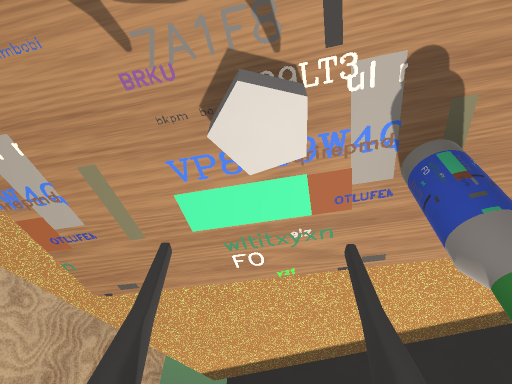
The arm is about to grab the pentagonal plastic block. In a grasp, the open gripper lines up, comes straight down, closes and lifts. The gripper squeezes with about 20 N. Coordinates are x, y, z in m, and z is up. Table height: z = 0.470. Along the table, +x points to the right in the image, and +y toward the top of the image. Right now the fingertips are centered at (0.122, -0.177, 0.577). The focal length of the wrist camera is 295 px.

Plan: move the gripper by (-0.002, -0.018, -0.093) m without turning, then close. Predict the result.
A finger catches its edge, and pushes it aside.

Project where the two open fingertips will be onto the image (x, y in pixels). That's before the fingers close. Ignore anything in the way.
(200, 165) and (311, 166)

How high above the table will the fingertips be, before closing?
0.015 m

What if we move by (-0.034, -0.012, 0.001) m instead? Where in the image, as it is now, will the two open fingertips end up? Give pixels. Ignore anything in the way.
(107, 264) and (273, 265)

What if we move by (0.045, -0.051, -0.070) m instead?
(261, 218) and (370, 219)

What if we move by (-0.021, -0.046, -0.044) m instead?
(168, 238) and (288, 239)

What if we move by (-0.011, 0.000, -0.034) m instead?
(165, 199) and (312, 200)
